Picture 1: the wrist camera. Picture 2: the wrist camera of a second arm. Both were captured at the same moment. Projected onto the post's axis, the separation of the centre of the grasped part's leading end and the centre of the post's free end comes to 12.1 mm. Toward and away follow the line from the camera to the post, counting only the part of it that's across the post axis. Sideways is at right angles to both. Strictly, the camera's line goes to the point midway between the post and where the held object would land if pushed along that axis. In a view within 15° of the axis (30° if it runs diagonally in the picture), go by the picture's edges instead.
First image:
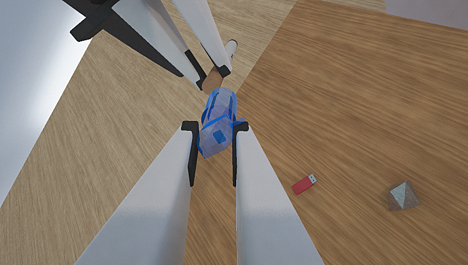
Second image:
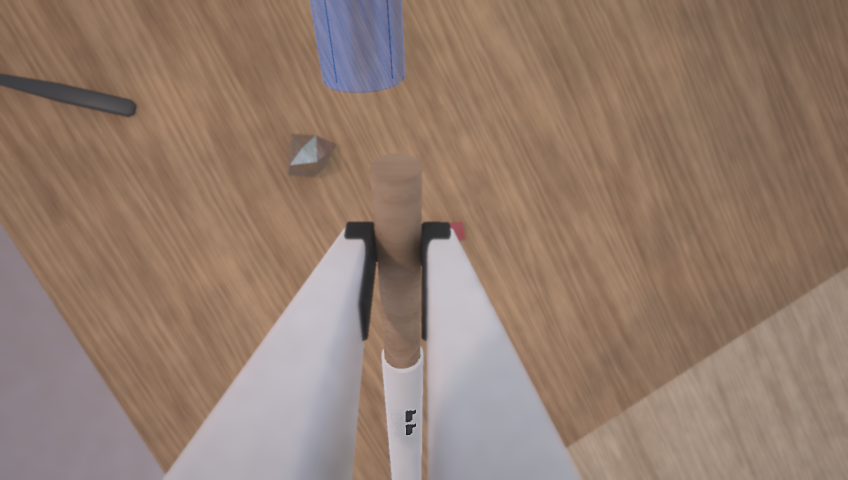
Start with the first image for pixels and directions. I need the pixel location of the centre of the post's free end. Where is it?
(210,87)
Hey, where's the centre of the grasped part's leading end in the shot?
(222,101)
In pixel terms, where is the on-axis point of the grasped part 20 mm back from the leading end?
(218,120)
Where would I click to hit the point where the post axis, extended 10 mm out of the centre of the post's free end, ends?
(207,93)
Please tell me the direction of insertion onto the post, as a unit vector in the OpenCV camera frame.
[0.07, -0.46, 0.89]
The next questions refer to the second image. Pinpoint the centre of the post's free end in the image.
(396,166)
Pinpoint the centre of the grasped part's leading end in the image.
(364,78)
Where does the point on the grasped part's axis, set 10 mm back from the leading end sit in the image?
(357,7)
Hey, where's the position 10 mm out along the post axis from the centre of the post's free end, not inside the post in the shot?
(394,107)
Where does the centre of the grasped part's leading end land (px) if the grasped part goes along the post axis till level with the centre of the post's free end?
(369,148)
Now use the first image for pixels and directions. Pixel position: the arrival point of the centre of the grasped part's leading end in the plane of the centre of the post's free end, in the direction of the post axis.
(225,92)
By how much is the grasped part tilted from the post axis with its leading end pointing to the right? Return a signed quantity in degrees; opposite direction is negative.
-1.9
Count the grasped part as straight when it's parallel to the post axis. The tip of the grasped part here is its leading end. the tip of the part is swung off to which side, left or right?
left
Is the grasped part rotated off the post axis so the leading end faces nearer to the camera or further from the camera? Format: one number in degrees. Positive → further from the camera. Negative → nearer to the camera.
0.9
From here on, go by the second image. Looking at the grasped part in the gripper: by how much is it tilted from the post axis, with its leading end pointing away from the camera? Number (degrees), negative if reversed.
-1.2
